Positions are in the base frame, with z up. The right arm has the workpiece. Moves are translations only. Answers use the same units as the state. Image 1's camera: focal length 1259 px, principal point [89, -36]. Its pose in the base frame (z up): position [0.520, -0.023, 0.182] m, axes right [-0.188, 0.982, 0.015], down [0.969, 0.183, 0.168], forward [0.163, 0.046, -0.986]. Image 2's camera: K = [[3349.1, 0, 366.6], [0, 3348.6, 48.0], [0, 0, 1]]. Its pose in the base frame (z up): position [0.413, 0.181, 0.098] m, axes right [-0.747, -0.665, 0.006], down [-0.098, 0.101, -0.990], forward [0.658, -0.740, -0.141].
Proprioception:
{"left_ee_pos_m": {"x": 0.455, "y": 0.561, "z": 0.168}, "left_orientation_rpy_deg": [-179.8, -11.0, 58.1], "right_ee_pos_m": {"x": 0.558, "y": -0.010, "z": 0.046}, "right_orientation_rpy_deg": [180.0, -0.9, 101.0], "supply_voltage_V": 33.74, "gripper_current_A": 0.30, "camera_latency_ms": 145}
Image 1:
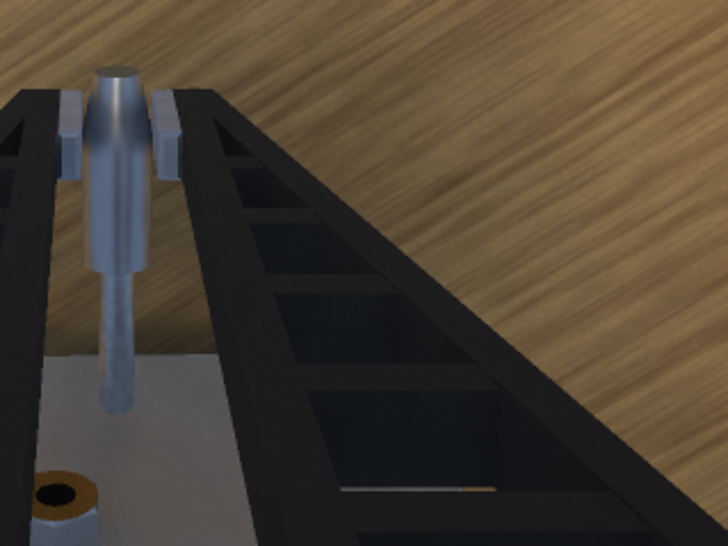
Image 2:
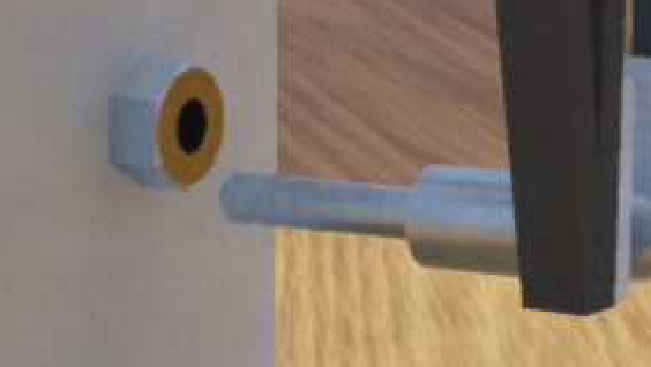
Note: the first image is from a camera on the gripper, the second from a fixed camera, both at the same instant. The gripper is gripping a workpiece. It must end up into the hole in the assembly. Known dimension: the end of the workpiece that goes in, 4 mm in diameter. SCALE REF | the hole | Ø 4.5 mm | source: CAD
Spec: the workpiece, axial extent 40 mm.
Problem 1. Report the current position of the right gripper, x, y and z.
{"x": 0.558, "y": -0.010, "z": 0.046}

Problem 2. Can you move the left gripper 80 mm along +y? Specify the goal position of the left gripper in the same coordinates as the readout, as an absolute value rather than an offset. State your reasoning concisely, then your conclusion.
Now at {"x": 0.455, "y": 0.561, "z": 0.168}
Move by {"x": 0.000, "y": 0.080, "z": 0.000}
x: 0.455 + 0.000 = 0.455
y: 0.561 + 0.080 = 0.641
z: 0.168 + 0.000 = 0.168
So: {"x": 0.455, "y": 0.641, "z": 0.168}
